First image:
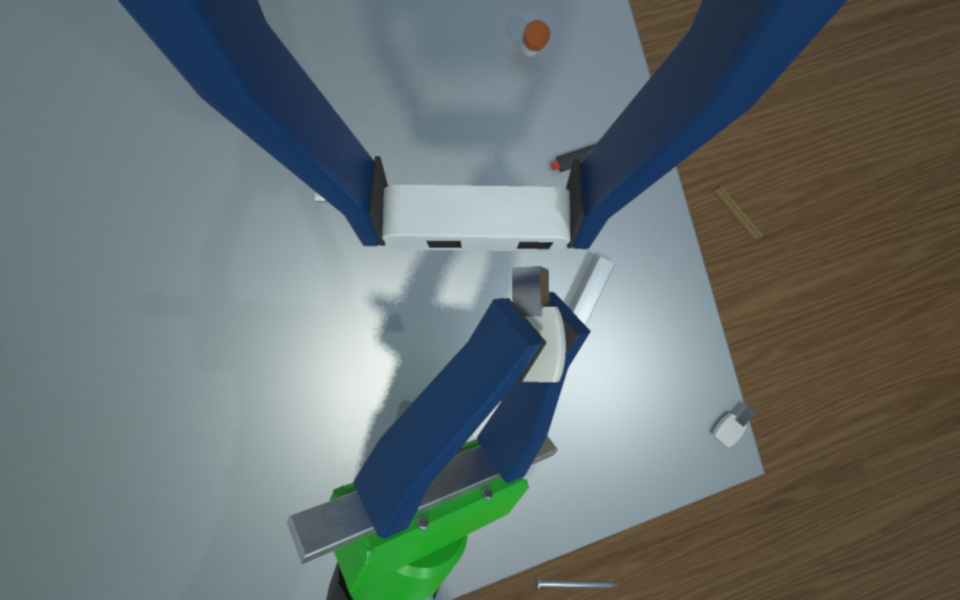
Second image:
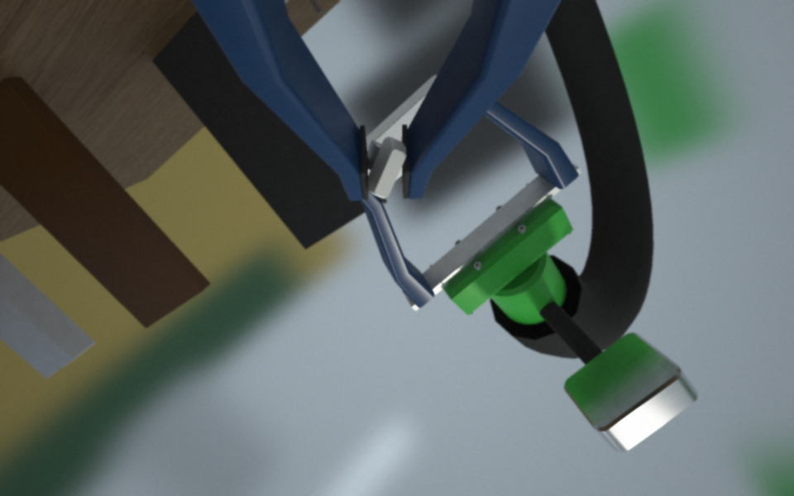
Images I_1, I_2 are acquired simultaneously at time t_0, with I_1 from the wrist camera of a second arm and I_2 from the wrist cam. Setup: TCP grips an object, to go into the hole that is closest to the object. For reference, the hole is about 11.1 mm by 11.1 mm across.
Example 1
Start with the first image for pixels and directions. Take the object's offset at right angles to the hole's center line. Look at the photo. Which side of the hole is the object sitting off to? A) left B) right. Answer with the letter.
A

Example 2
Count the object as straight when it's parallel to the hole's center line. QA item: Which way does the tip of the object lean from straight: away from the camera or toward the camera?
The tip leans 3° toward the camera.

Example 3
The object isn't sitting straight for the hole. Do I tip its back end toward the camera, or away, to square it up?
Toward

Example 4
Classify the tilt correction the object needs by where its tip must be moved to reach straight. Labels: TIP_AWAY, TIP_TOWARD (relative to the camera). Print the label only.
TIP_AWAY

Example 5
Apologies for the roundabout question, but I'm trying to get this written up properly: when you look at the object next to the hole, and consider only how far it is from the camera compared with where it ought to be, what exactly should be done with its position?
Move it closer to the camera

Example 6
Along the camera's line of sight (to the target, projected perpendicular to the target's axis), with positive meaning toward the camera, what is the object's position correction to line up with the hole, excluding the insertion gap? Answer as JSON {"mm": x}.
{"mm": 5}

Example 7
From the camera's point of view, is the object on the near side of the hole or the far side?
The far side.
